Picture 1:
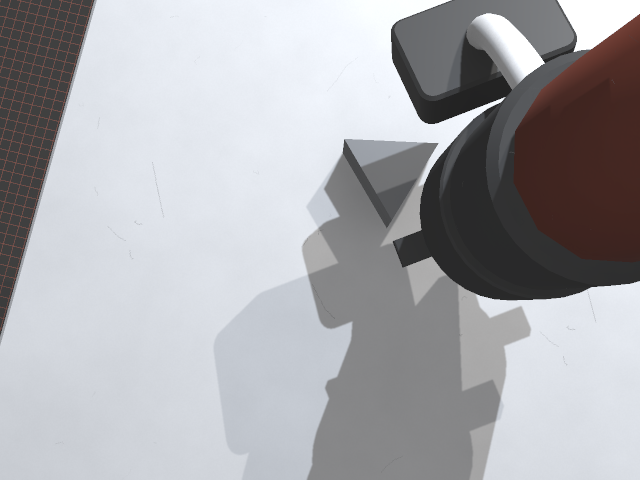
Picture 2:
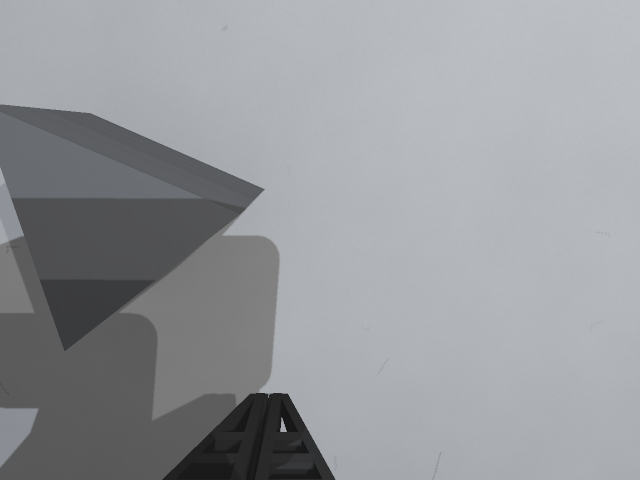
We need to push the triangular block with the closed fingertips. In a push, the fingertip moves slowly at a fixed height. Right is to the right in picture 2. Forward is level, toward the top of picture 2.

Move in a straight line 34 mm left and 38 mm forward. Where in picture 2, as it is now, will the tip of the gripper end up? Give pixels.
(98, 242)

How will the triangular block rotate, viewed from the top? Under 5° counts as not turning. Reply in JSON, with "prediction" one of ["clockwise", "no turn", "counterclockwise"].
{"prediction": "clockwise"}

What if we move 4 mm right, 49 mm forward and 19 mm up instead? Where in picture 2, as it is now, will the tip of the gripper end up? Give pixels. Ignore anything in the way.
(271, 208)

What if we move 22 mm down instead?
(278, 351)

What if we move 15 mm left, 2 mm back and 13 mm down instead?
(219, 376)

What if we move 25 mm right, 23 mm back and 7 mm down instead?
(369, 459)

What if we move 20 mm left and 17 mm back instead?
(189, 460)

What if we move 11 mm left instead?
(221, 401)
